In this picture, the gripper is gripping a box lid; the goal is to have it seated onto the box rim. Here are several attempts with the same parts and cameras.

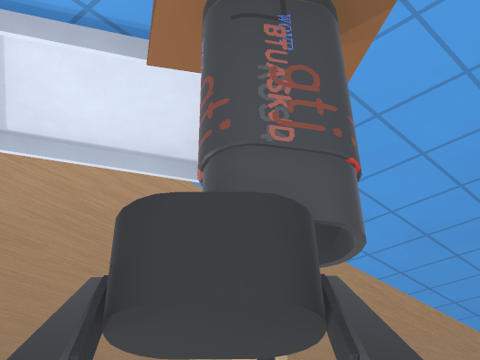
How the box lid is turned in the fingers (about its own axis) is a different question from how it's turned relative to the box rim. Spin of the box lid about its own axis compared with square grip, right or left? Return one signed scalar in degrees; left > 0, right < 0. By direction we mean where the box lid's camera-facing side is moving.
0
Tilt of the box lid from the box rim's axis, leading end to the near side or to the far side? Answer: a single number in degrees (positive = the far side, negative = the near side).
3
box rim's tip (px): [283, 243]

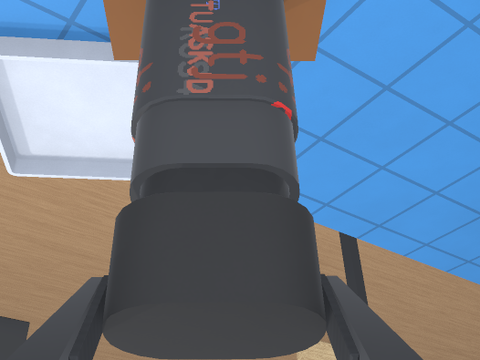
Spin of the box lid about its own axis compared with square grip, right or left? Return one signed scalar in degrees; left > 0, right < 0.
0
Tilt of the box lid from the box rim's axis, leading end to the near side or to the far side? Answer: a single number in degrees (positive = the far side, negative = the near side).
0
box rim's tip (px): [214, 197]

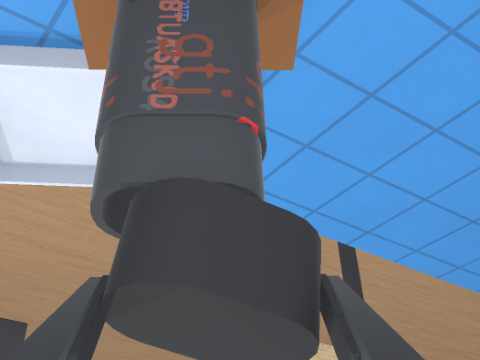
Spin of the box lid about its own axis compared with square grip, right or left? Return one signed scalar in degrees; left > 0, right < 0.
-25
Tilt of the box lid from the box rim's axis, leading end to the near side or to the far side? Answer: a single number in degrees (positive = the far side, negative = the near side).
2
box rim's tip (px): [178, 215]

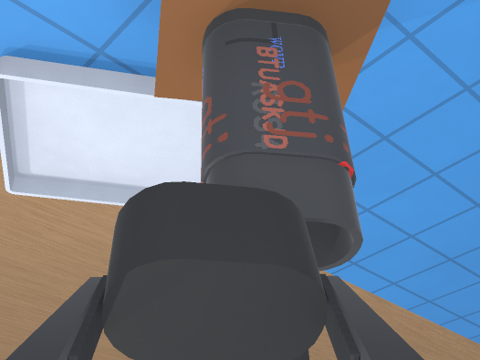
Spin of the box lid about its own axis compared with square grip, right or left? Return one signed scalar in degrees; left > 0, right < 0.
-8
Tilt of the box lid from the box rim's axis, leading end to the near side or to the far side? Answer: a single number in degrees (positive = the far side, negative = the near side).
17
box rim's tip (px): [283, 245]

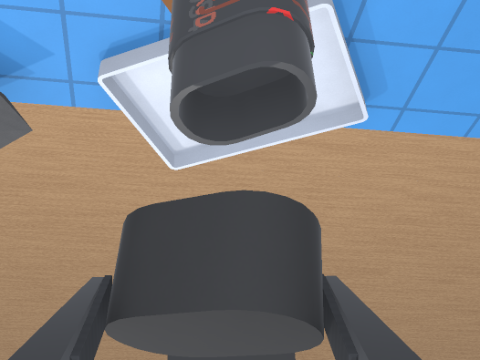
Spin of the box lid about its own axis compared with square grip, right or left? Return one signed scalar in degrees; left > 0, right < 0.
26
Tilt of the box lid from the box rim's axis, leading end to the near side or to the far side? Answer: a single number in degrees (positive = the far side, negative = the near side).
-5
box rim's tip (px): [242, 106]

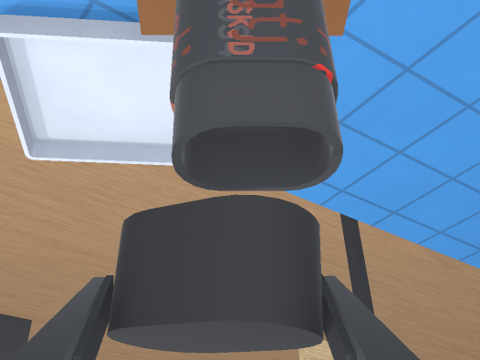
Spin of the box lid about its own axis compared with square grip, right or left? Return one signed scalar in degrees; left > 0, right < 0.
31
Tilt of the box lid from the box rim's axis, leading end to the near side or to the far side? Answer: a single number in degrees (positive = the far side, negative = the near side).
-10
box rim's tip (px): [257, 159]

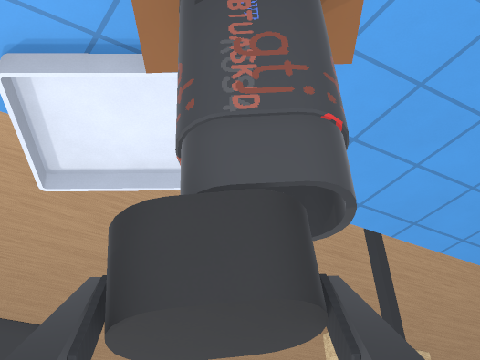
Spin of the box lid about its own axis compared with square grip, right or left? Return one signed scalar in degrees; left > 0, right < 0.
2
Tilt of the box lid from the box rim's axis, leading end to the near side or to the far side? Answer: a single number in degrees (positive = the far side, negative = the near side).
-1
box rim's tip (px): [268, 216]

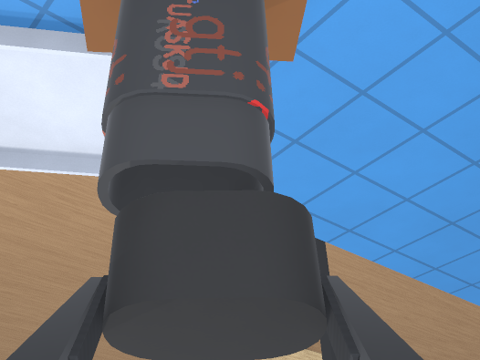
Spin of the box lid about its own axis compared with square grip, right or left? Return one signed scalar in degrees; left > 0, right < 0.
0
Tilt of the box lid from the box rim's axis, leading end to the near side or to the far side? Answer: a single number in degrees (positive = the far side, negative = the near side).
2
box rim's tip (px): [186, 195]
